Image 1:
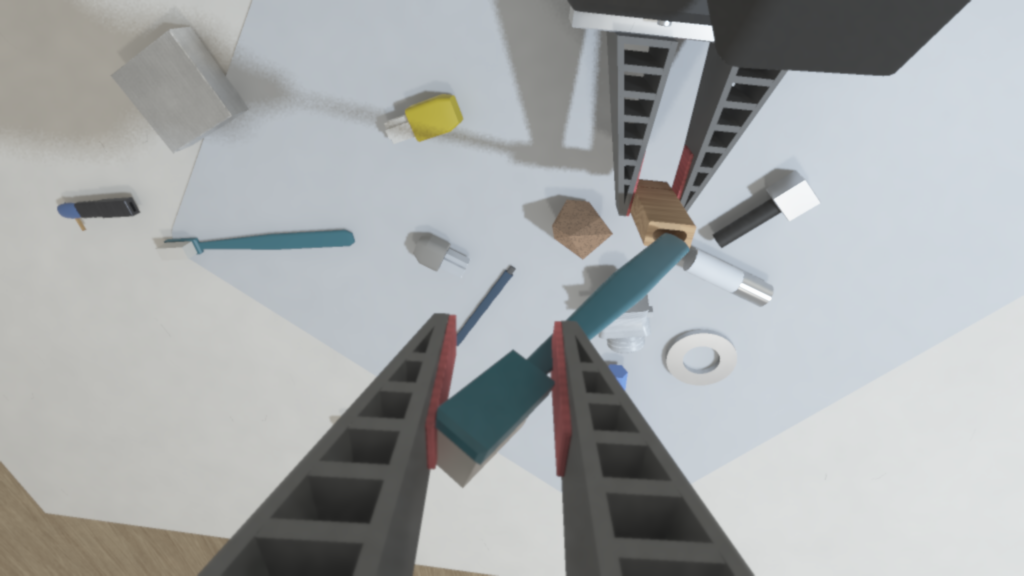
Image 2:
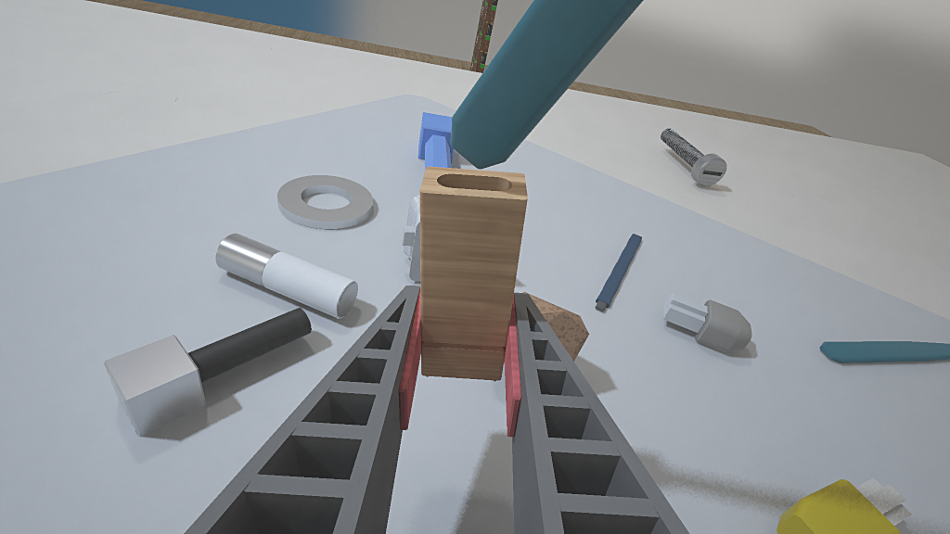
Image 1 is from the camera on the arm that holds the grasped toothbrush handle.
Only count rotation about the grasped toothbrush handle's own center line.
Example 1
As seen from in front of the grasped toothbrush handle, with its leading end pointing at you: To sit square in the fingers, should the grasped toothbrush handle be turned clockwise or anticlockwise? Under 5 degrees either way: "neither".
clockwise
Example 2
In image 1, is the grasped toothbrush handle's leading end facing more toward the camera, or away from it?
away
